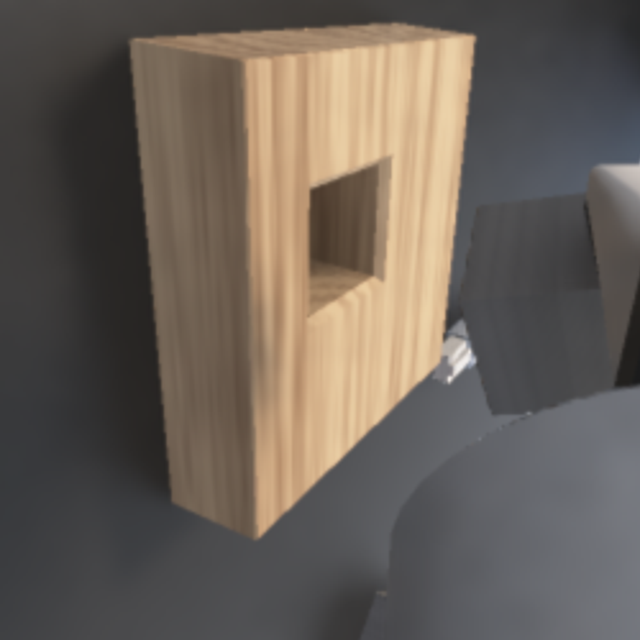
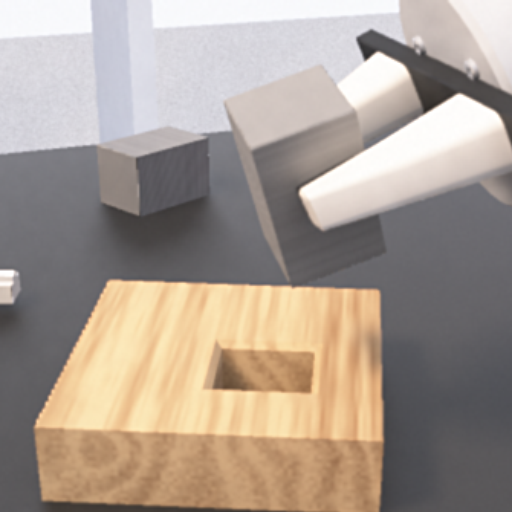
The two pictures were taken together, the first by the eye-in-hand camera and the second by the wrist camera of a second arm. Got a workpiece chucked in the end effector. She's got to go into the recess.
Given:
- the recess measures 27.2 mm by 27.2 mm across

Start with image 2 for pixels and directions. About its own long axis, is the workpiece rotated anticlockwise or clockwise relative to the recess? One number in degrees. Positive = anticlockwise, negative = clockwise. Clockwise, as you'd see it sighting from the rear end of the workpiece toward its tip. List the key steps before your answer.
Across its tip, its midline runs from (279, 261) to (368, 228)
Matched to the recess, that would run from (277, 252) to (371, 237)
So it's rolled about 19° anticlockwise
So: 19
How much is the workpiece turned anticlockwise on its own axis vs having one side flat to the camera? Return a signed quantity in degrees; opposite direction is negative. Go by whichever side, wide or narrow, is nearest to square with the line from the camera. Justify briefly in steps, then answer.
Across its tip, its midline runs from (279, 261) to (368, 228)
Square to the camera, that would run from (277, 257) to (370, 232)
So it's rolled about 9° anticlockwise
So: 9
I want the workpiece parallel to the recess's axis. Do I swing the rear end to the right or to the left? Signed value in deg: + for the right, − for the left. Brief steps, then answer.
Tip at (324, 245)
30 mm back along its center line: (298, 148)
If it were straight, that would be at (327, 131)
The difference has a component of 28.7 px to the left
At about 4.04 px/mm, that's 28.7 / 4.04 = 7.1 mm
Its rear end leans asin(7.1 / 30) = 14° that way, so its tip points to the right
So: 14
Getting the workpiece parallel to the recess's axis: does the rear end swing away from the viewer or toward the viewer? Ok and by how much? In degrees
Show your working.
If it were straight, the workpiece would be seen about 69° from end-on
It's seen about 54° from end-on
Its rear end leans 69 - 54 = 15° toward the viewer, so its tip points away from the viewer
So: 15 deg away
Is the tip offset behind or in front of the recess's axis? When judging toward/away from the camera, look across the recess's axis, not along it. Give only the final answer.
In front
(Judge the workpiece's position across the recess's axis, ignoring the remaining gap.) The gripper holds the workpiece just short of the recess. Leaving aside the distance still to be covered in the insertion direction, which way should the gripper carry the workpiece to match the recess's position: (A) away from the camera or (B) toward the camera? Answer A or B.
A
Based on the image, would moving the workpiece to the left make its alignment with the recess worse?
No
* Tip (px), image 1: (483, 309)
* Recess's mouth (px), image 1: (351, 240)
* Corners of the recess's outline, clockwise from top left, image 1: (315, 192), (387, 164), (380, 278), (313, 321)
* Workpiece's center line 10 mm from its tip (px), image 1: (540, 304)
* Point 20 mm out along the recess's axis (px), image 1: (437, 263)
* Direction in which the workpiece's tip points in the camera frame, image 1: [-0.97, 0.08, 0.25]
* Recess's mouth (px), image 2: (264, 365)
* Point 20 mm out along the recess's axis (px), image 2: (264, 299)
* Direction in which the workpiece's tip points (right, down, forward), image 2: [0.22, 0.69, 0.69]
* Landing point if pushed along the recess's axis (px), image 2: (320, 368)
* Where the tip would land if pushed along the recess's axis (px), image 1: (308, 258)
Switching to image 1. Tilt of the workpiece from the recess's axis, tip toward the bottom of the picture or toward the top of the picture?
Down
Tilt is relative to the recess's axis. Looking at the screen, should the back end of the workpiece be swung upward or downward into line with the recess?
downward
